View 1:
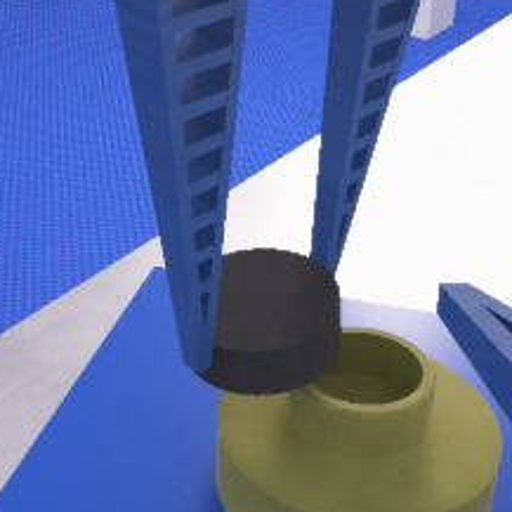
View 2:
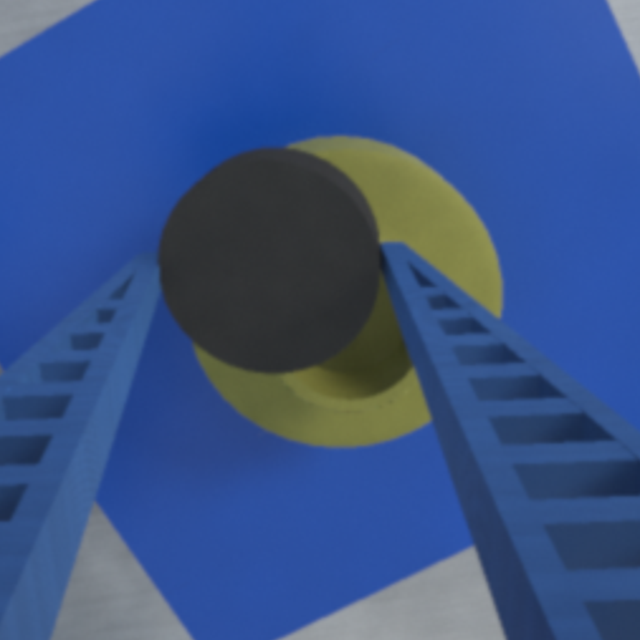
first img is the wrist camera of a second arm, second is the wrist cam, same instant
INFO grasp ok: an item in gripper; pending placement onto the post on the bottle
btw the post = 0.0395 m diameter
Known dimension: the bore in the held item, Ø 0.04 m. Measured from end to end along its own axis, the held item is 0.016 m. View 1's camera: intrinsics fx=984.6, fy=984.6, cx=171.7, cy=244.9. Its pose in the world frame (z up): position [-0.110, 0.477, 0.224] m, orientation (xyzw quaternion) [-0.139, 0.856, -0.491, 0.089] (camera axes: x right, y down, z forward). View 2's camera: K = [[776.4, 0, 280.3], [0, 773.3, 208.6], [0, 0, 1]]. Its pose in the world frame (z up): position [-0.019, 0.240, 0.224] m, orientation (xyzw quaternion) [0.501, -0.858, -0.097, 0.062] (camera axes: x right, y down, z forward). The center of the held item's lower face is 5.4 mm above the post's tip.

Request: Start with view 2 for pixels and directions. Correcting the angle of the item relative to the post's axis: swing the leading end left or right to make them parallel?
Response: Left

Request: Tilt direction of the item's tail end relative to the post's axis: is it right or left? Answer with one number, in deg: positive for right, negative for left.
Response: -8

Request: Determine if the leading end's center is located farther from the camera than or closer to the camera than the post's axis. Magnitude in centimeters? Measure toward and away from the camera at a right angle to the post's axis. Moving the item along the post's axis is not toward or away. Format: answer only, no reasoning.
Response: Closer, 2.4 cm

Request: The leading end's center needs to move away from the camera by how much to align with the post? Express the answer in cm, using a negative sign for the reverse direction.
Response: +2.4

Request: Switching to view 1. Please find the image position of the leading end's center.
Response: (261, 340)

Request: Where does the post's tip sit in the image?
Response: (362, 366)

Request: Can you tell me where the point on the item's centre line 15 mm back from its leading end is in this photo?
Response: (257, 297)

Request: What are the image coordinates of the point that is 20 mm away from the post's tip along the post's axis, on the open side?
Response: (368, 305)

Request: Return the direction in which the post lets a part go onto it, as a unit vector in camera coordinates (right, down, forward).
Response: [0.02, 0.86, 0.50]

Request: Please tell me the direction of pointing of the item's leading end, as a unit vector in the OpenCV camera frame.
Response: [0.11, 0.81, 0.58]

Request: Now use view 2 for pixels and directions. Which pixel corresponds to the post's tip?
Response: (351, 334)

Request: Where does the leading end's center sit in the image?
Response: (277, 247)

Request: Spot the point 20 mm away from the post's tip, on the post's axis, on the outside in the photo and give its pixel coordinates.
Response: (361, 372)

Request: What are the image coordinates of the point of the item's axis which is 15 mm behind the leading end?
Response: (267, 269)

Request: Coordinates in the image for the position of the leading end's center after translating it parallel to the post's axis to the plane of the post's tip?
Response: (277, 240)

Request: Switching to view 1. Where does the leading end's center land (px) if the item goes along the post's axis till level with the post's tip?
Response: (260, 356)

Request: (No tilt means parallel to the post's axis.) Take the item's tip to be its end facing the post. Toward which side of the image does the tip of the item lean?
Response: Right

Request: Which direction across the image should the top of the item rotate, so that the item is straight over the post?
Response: Right
